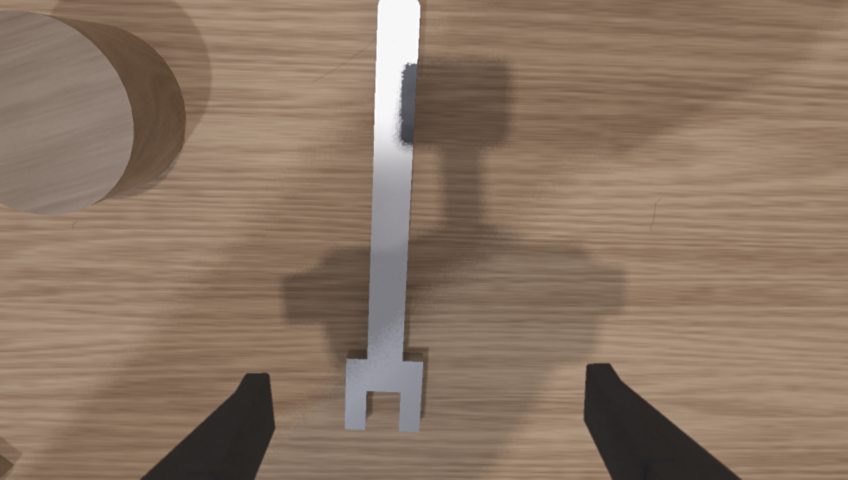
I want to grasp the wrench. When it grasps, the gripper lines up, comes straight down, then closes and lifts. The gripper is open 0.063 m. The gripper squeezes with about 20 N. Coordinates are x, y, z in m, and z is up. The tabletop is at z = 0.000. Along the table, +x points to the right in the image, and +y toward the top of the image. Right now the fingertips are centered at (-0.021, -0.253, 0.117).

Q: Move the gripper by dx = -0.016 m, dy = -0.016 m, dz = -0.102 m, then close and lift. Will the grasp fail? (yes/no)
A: yes

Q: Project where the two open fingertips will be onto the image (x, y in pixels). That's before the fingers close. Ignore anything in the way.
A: (300, 292) and (466, 287)
